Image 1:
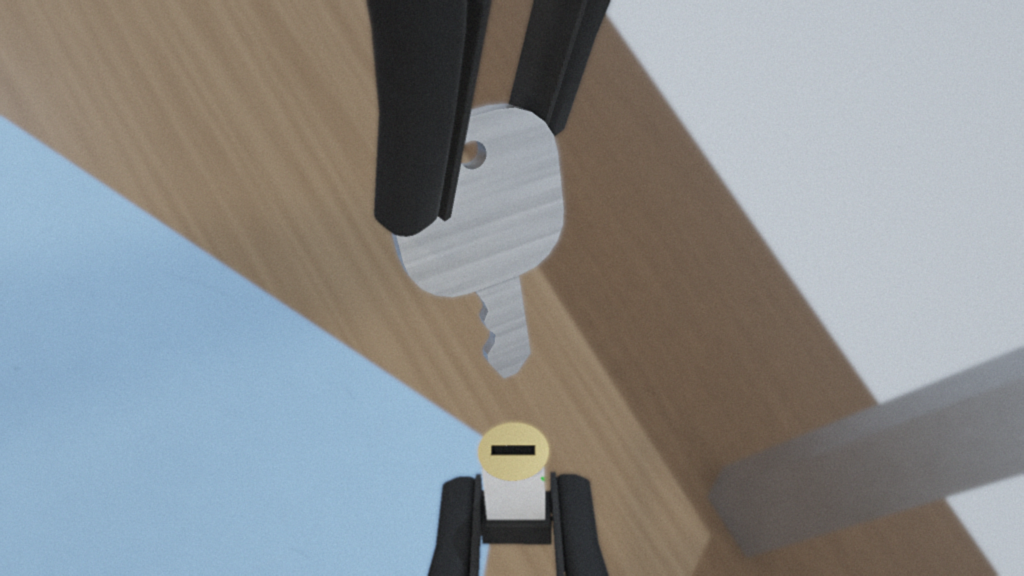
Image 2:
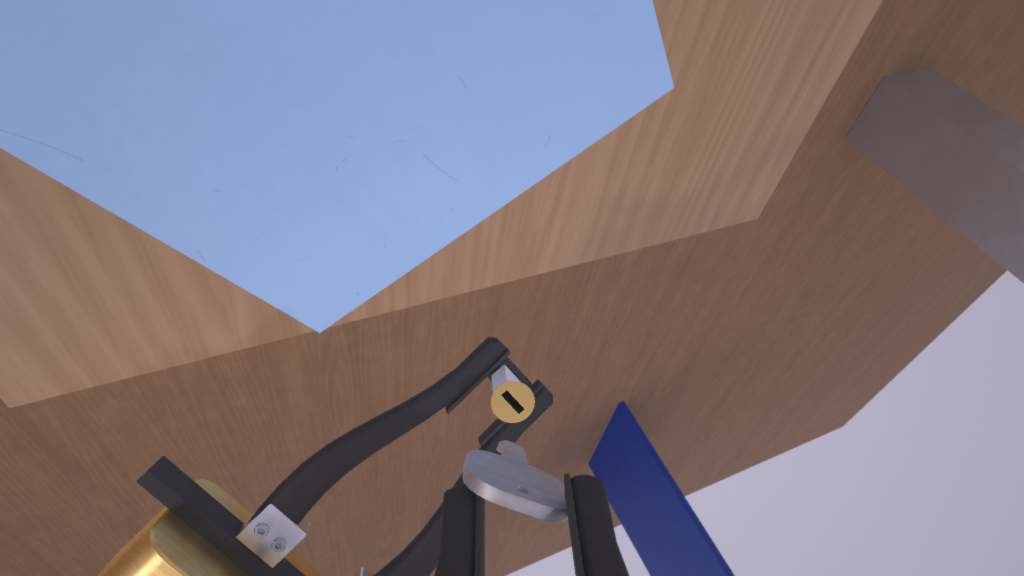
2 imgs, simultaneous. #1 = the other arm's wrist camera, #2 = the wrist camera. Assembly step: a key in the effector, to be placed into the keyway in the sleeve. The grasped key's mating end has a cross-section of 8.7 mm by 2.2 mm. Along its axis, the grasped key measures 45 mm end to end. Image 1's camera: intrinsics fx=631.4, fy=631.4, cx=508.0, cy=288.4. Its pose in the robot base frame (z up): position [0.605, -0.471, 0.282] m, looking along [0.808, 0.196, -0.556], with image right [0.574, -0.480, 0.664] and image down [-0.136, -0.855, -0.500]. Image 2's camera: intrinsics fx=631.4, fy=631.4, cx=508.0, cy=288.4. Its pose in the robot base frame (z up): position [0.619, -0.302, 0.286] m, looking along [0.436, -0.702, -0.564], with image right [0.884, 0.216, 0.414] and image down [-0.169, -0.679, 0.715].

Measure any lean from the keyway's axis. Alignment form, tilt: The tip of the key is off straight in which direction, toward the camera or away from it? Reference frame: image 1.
The tip is off straight by 6° toward the camera.

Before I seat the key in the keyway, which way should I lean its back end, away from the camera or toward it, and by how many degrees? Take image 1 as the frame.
Toward the camera, by 6 degrees.

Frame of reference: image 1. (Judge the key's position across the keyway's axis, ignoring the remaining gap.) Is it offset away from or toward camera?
Toward

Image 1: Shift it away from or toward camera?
Away

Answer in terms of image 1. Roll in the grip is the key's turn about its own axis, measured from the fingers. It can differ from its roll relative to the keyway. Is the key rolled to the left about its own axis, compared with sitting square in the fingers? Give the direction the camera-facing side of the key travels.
yes

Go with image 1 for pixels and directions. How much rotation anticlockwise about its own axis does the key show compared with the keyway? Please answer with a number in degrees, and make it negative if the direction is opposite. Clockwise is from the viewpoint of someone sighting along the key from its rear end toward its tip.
28
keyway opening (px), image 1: [513, 450]
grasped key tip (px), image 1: [507, 372]
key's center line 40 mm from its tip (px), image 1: [468, 152]
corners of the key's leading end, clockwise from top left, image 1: [498, 371], [511, 366], [517, 373], [503, 378]
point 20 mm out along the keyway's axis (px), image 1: [509, 381]
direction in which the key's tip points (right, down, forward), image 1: [0.14, 0.84, 0.52]
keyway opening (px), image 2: [512, 402]
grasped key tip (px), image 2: [508, 444]
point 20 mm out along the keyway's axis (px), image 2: [517, 426]
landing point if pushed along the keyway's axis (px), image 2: [503, 410]
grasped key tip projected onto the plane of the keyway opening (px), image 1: [513, 467]

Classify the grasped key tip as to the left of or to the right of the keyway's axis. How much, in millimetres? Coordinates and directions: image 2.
left, 3.4 mm

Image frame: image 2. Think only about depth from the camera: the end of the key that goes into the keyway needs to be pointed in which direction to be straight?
Toward the camera

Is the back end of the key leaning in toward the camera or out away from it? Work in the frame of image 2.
toward

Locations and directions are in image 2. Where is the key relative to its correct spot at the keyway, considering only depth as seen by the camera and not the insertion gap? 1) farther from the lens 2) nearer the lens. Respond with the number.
1

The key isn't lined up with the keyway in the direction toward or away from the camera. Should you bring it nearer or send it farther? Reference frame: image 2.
Nearer
